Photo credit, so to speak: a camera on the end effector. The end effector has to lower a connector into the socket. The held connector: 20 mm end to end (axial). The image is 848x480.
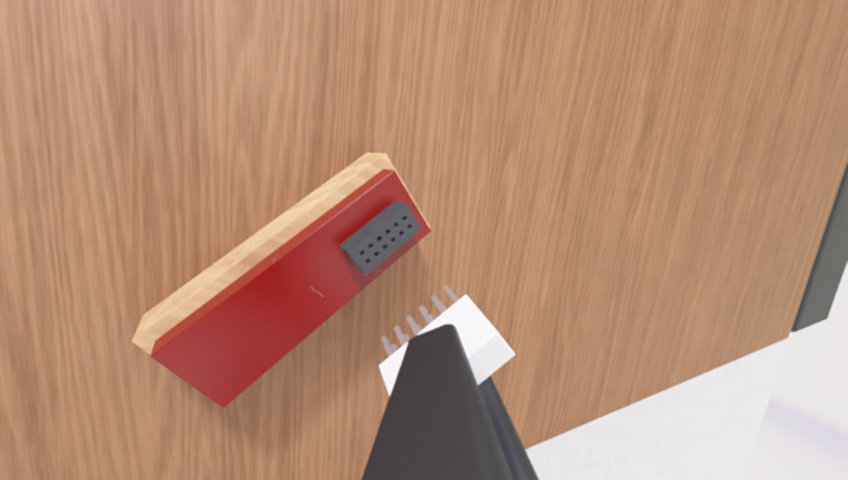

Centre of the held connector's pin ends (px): (419, 316)
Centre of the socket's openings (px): (386, 239)
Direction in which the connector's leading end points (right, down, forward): [-0.35, -0.40, 0.85]
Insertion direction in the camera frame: [-0.49, -0.22, 0.84]
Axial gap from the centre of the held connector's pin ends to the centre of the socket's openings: 37.6 mm
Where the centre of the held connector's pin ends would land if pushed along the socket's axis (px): (361, 268)
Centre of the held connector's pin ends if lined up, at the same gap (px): (453, 276)
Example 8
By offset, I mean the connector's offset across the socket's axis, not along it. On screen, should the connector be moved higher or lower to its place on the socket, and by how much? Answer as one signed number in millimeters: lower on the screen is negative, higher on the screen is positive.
+8.1 mm
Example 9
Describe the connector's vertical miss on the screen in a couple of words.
Too far down
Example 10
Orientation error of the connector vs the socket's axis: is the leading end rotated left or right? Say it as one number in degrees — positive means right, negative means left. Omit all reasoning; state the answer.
9
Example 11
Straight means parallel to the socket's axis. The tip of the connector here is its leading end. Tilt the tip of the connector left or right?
Left
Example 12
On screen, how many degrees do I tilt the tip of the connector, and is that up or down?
10°, down
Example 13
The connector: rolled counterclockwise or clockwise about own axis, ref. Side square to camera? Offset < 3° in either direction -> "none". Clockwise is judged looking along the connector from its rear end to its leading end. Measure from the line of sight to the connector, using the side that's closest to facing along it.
Counterclockwise
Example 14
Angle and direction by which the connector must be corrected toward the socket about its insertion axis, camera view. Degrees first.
6° clockwise
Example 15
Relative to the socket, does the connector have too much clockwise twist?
No.
